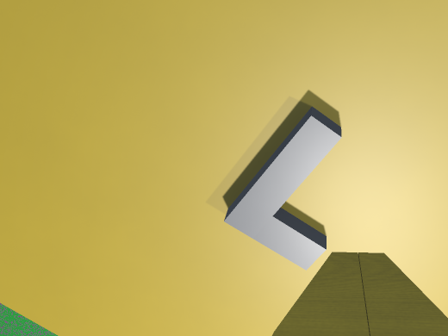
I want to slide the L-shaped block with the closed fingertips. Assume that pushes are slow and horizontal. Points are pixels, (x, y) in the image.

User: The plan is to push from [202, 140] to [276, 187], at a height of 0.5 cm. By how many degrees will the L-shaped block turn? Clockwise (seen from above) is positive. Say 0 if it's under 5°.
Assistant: 0
